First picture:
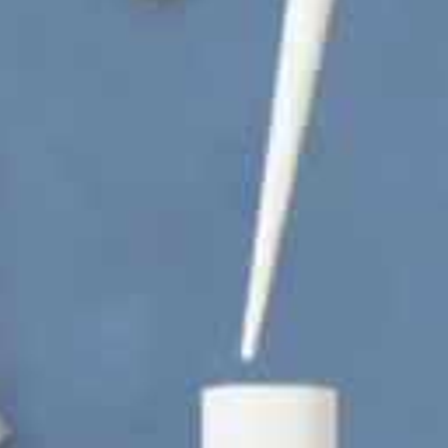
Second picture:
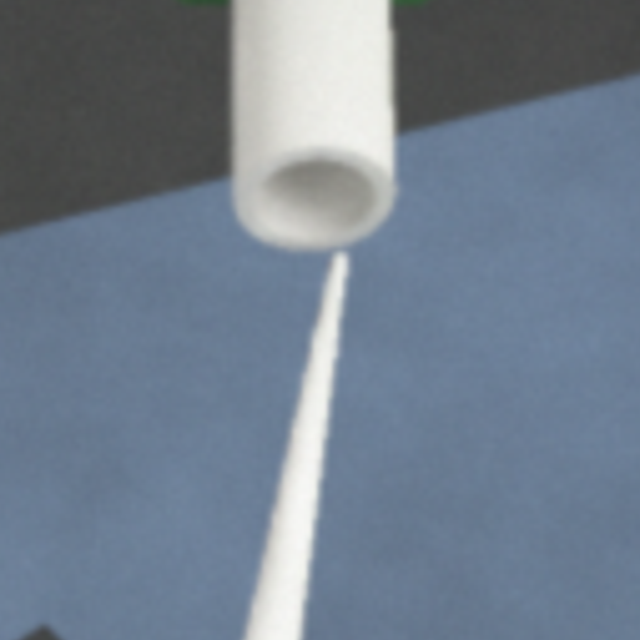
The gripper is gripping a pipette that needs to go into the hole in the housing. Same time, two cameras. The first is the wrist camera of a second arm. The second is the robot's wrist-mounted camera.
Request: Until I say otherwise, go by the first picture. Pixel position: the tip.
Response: (247, 358)

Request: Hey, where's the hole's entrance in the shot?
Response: (269, 391)

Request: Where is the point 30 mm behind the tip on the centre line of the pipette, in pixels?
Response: (298, 66)

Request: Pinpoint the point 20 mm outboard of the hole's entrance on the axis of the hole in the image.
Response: (269, 188)

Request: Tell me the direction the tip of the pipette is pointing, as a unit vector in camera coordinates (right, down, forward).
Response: [-0.17, 0.98, -0.05]

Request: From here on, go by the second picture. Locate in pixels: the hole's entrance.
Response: (314, 200)

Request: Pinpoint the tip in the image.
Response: (339, 258)

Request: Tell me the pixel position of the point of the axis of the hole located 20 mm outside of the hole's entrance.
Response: (318, 421)

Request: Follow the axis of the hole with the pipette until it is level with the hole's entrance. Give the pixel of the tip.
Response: (338, 221)

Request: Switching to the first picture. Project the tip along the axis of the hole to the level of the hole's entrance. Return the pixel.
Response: (247, 393)

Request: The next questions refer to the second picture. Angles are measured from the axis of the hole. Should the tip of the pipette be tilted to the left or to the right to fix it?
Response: The tip should be tilted to the left.

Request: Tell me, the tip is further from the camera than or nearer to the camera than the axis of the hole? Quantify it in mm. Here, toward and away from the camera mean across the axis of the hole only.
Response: Further, 3 mm

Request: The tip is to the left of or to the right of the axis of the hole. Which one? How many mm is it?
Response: Right, 2 mm

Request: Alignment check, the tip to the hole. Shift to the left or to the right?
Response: Left
